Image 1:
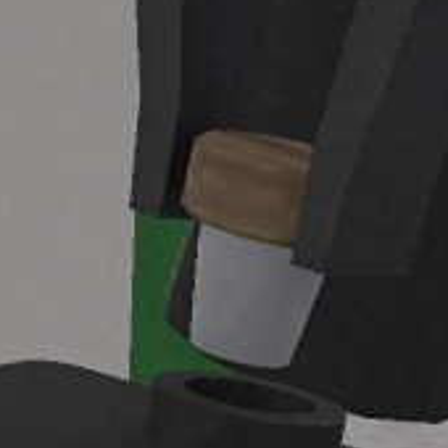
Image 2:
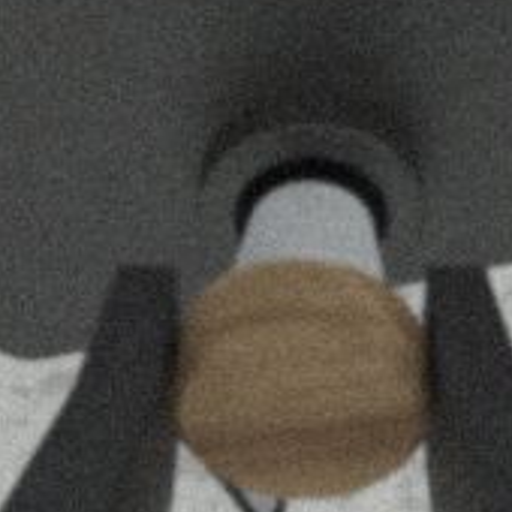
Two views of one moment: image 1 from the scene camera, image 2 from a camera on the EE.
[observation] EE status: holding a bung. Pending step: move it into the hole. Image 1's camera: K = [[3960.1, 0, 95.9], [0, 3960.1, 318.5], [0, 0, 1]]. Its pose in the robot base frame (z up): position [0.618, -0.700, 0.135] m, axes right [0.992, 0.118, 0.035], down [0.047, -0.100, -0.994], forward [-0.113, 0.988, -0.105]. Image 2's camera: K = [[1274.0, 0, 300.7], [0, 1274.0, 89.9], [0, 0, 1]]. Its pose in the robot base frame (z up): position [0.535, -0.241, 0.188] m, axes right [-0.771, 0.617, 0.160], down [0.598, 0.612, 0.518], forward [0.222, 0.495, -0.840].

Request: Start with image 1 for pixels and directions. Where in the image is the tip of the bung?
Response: [239, 351]
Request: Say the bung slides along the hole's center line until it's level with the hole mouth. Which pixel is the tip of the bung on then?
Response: [231, 396]
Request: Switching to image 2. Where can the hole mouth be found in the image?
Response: [311, 219]
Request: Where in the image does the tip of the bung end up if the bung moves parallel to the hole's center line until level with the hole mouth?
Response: [311, 194]
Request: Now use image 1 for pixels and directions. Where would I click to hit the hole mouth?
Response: [249, 395]
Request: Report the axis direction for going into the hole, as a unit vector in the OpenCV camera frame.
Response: [-0.18, 0.97, 0.18]
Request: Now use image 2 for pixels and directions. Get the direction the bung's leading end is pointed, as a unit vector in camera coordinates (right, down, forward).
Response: [0.05, -0.56, 0.83]
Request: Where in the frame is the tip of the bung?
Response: [311, 230]
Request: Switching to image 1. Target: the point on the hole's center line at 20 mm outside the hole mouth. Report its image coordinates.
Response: [276, 256]
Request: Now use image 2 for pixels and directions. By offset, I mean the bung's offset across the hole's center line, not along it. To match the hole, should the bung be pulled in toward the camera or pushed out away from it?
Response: Pushed out
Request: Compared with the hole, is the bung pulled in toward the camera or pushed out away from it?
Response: Pulled in
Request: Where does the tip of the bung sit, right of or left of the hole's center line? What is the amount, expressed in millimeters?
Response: 0.0 mm
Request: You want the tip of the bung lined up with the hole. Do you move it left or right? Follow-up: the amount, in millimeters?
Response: 0.0 mm
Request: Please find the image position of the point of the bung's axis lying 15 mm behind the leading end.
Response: [305, 323]
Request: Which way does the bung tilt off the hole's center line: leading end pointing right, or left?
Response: right
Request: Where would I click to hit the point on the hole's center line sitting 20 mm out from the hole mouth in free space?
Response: [312, 339]
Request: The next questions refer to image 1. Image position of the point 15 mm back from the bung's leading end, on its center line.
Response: [264, 247]
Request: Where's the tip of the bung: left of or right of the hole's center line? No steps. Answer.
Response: left
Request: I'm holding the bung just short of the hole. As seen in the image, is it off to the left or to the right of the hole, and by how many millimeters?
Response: To the left, 2.5 mm
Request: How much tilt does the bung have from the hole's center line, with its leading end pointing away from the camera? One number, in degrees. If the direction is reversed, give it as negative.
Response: 2
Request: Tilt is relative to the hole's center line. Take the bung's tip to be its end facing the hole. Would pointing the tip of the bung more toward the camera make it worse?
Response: No
